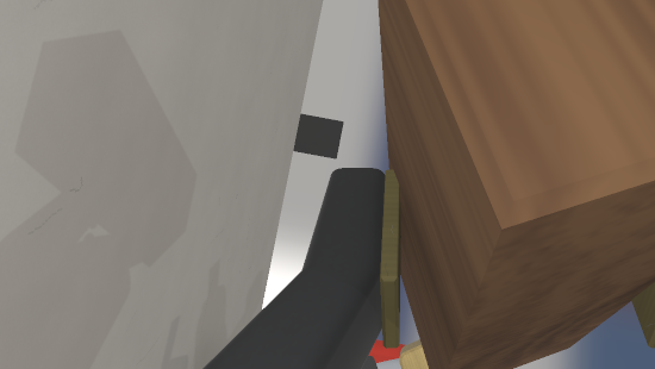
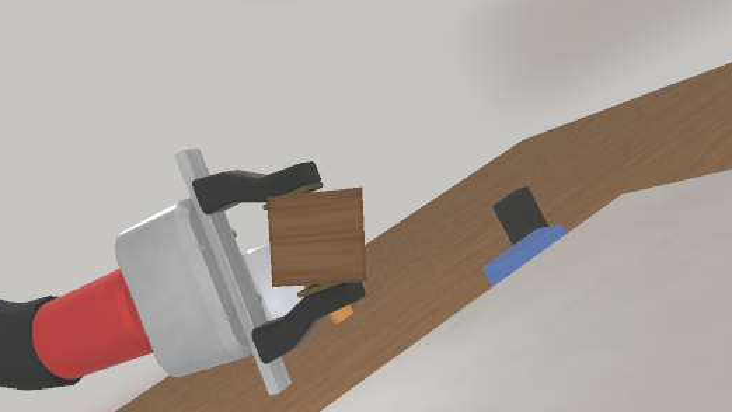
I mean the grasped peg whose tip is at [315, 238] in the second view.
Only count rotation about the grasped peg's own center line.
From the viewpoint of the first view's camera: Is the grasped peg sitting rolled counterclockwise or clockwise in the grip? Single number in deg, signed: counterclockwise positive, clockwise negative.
18

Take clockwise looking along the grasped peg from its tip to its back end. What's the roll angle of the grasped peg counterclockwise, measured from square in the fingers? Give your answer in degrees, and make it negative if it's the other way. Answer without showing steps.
-18

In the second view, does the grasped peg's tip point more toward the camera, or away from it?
toward

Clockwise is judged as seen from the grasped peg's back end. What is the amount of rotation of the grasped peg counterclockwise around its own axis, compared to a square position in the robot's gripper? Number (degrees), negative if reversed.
18
